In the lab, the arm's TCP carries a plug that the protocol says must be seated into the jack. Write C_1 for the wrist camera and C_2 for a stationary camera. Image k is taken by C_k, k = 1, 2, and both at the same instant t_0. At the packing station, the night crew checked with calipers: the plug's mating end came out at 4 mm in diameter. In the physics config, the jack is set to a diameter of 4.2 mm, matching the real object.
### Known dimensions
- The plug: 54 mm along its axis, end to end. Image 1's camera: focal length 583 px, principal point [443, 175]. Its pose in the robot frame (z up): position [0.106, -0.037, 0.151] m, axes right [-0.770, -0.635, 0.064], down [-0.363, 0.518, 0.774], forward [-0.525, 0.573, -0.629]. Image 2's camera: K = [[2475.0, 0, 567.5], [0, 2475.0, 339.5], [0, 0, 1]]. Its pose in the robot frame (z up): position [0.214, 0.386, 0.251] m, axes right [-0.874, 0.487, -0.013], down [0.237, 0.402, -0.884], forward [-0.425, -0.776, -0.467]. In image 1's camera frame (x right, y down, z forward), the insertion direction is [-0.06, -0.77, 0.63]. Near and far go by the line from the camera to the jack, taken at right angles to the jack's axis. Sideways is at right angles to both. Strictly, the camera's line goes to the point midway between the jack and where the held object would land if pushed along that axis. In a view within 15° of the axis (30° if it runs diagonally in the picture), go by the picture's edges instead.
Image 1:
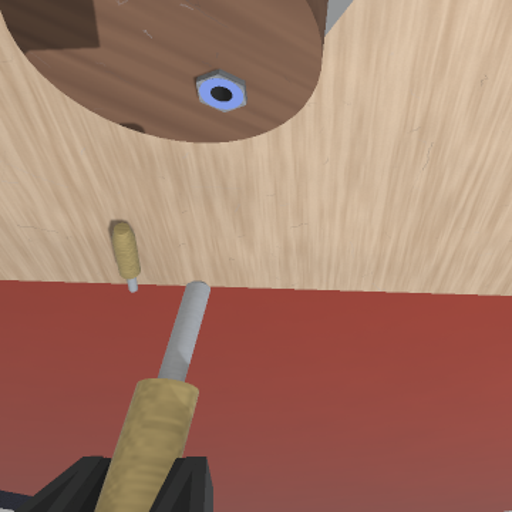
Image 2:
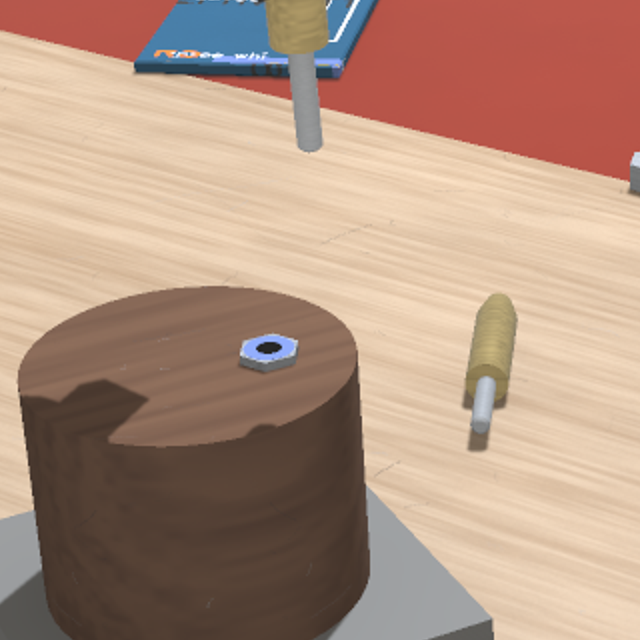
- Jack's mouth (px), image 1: [221, 94]
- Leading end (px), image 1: [199, 284]
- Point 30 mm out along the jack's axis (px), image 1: [190, 216]
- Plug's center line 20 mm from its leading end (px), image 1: [164, 401]
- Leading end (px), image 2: [310, 148]
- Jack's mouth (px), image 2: [268, 348]
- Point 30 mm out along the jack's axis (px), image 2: [255, 179]
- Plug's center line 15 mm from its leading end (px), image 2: [301, 59]
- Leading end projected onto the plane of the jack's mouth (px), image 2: [324, 359]
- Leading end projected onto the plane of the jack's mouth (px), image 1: [234, 129]

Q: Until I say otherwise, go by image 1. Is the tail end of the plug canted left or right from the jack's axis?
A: Left

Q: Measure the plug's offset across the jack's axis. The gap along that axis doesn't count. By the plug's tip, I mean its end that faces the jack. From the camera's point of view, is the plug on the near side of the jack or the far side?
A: The far side.

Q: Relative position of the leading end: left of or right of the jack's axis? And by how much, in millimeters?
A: 3.9 mm right
